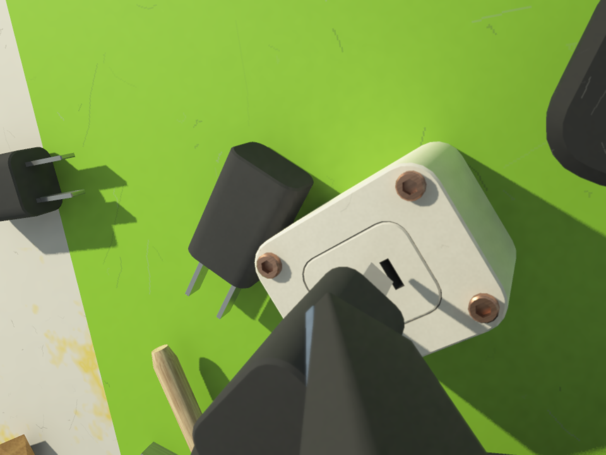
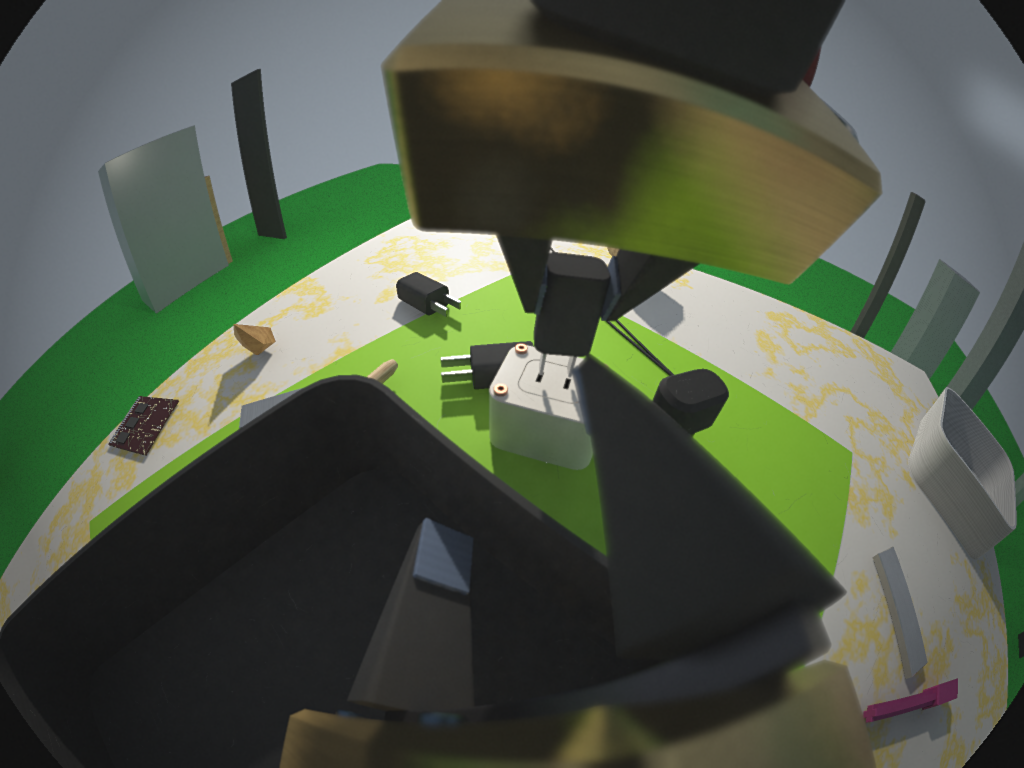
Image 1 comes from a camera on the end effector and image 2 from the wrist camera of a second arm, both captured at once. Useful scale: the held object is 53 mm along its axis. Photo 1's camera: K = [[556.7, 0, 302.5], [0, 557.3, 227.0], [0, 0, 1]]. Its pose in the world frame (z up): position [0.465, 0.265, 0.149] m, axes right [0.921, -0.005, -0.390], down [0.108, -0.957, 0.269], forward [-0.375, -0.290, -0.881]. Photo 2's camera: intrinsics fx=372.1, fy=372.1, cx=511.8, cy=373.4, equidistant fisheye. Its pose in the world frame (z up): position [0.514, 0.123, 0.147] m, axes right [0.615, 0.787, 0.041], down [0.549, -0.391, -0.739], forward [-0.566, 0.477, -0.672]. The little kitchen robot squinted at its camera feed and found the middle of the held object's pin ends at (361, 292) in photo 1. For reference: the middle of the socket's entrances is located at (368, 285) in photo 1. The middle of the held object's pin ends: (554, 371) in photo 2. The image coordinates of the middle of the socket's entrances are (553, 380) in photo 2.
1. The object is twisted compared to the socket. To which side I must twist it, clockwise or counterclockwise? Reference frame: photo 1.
Clockwise

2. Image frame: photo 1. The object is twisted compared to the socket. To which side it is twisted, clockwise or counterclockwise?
Counterclockwise

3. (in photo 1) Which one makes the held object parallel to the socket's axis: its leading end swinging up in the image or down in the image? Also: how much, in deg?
0°

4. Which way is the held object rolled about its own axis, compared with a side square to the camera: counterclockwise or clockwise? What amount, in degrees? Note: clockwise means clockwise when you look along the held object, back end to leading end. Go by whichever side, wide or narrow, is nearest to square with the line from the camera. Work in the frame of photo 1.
Clockwise, 12°
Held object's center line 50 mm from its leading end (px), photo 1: (278, 428)
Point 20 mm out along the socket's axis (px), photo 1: (339, 321)
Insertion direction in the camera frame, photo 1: [0.39, -0.27, 0.88]
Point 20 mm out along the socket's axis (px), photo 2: (558, 345)
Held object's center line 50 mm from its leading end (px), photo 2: (576, 272)
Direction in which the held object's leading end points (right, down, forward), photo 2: [-0.08, 0.70, 0.71]
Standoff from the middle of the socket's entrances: 5 mm
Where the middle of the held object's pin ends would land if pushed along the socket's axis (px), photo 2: (553, 379)
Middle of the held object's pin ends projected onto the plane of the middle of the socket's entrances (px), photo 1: (368, 284)

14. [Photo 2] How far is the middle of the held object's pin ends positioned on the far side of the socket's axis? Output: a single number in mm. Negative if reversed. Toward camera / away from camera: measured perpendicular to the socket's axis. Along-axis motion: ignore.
0
